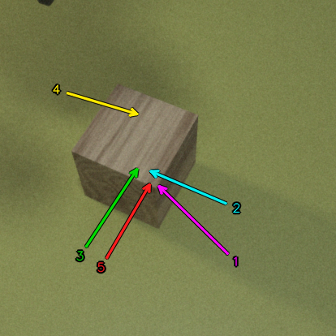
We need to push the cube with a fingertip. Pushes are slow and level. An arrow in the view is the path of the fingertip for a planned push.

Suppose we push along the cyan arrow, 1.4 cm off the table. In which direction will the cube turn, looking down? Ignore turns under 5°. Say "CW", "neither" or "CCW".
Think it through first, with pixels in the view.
The push goes from (225, 203) to (151, 171).
In the view, it goes mostly left.
The center of mass is at (138, 157). Projected to the push's height, it's at (139, 166).
The push's line passes through the center of mass.
Pushing left, through the center of mass, slides it with almost no turn.
Answer: neither
